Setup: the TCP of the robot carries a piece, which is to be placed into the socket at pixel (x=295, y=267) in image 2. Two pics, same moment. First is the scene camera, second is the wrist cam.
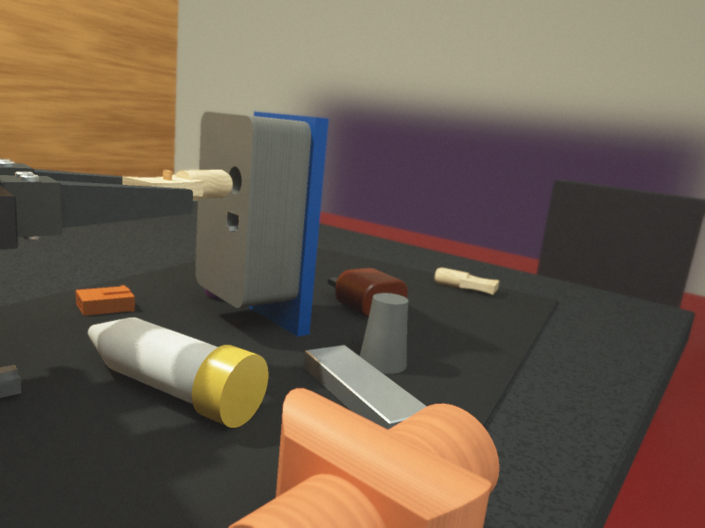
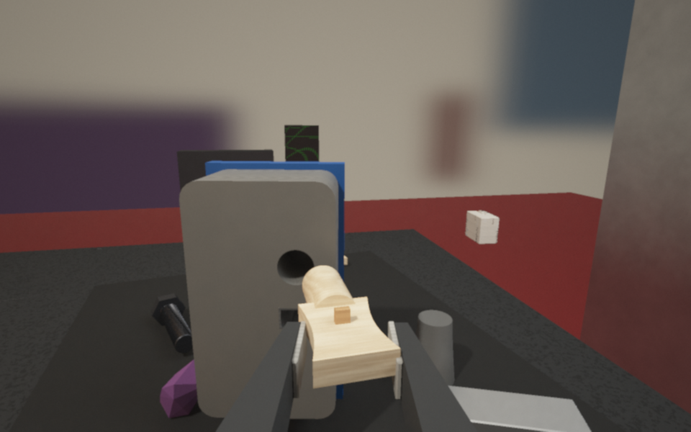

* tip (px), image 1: [225, 183]
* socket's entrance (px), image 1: [234, 180]
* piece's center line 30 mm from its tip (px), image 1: [172, 186]
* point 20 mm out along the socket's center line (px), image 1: [197, 179]
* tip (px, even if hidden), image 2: [320, 280]
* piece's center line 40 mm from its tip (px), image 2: [349, 348]
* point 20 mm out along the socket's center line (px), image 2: [287, 291]
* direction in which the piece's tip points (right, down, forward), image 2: [-0.23, -0.23, 0.95]
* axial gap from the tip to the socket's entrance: 11 mm
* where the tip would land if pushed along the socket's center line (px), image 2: [322, 269]
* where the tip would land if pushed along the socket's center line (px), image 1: [244, 183]
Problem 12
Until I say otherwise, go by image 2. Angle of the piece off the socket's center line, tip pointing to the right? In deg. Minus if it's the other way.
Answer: -13.8
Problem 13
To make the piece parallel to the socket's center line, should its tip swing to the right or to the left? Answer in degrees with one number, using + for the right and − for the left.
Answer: 13.8
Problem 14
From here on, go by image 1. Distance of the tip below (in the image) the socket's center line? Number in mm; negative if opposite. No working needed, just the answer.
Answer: 2
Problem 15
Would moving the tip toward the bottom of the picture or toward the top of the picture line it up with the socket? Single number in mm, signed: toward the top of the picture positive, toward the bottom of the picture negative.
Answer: 2
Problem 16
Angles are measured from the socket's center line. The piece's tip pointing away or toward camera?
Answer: away
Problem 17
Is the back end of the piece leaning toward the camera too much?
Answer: Yes
